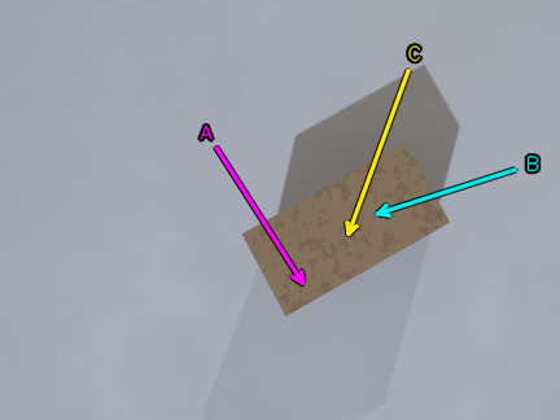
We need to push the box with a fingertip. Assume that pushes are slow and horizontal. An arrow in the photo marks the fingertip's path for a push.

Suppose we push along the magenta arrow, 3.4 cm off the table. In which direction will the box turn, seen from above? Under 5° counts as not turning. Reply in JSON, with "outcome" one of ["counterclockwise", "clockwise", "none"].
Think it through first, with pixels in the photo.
The push goes from [216, 147] to [302, 283].
In the photo, it goes mostly down.
The center of mass is at [351, 222].
The push's line passes left of the center of mass.
Pushing down, left of the center of mass, turns it counterclockwise.
Answer: {"outcome": "counterclockwise"}
